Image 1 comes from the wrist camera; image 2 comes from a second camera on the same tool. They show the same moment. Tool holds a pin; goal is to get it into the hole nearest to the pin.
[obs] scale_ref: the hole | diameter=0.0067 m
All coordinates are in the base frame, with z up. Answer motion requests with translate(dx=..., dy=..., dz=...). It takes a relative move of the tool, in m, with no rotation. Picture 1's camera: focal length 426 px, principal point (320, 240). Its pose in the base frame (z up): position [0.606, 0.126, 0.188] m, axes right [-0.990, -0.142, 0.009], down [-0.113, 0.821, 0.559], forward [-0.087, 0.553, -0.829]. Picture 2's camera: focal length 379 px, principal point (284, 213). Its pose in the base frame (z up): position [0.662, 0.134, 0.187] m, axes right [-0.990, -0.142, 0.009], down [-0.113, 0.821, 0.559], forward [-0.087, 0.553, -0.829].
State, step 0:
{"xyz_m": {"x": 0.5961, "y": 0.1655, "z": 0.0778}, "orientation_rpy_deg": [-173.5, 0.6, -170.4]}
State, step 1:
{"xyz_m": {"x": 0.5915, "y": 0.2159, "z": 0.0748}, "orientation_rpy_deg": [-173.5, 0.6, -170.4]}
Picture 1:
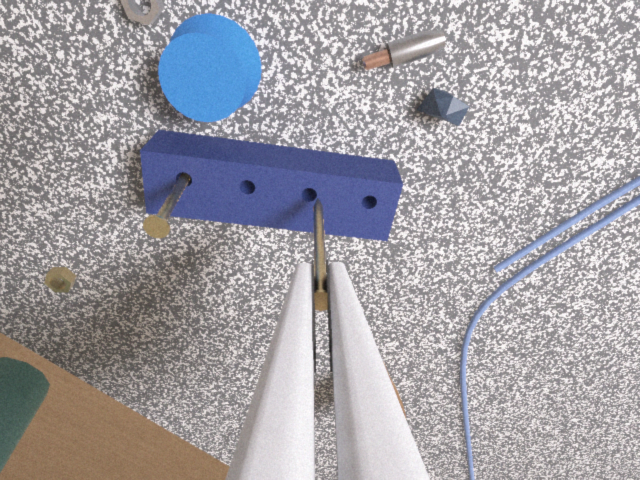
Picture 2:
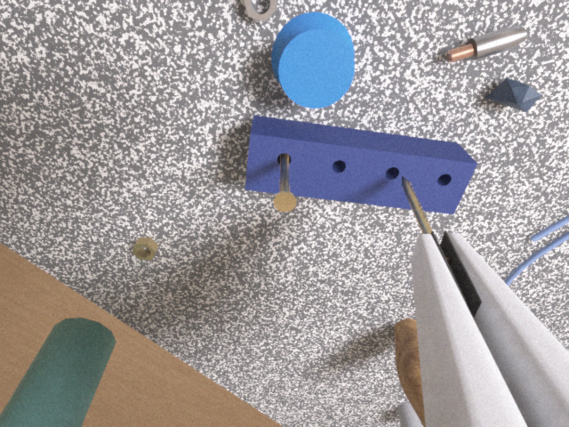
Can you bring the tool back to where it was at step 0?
translate(dx=0.0046, dy=-0.0504, dz=0.0030)
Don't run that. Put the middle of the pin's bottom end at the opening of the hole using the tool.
translate(dx=0.0037, dy=0.0010, dz=-0.0041)
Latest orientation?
[-173.5, 0.6, -170.4]
